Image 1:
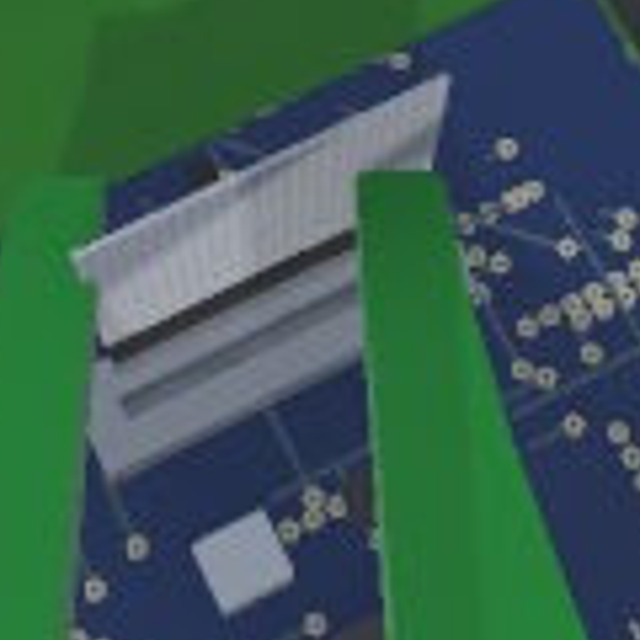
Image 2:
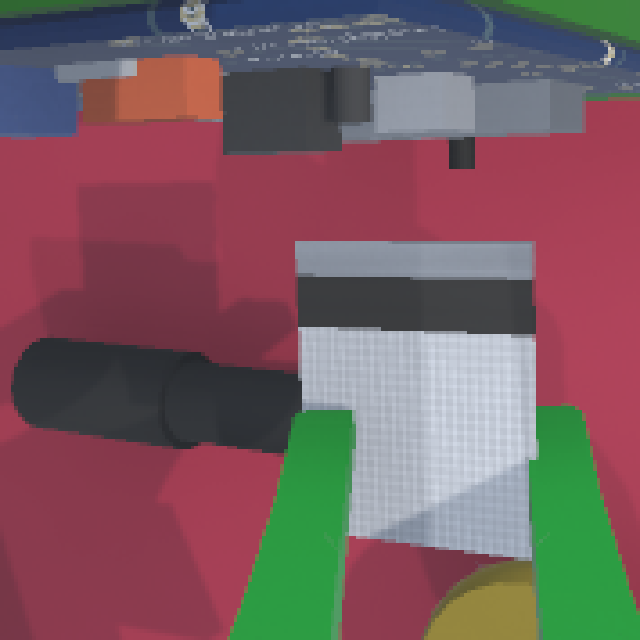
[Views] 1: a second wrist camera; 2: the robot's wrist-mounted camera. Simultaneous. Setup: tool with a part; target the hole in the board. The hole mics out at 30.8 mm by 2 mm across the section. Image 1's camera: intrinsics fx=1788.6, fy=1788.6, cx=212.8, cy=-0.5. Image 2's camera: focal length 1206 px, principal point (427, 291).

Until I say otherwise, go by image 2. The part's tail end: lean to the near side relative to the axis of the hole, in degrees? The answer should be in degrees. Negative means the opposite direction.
-0.4
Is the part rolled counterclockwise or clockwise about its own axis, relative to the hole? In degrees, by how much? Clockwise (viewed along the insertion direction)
0.0 deg
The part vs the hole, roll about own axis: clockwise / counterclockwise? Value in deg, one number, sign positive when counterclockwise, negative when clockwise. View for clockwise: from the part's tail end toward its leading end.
0.0
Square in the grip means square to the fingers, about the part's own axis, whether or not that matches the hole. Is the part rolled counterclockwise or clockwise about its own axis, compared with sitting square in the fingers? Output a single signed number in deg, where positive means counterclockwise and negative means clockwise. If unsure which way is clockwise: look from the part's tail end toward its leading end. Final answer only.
25.8
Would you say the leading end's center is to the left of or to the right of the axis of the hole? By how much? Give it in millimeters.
Right, 0.2 mm
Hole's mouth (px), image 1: (271, 333)
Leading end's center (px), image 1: (268, 297)
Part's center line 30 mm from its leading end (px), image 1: (264, 185)
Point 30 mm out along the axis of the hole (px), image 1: (269, 240)
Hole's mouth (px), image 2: (403, 138)
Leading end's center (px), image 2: (408, 241)
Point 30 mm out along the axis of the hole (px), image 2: (410, 406)
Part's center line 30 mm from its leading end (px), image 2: (416, 504)
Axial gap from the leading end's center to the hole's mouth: 11.4 mm
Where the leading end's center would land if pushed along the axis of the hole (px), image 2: (406, 138)
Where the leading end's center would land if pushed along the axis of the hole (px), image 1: (269, 328)
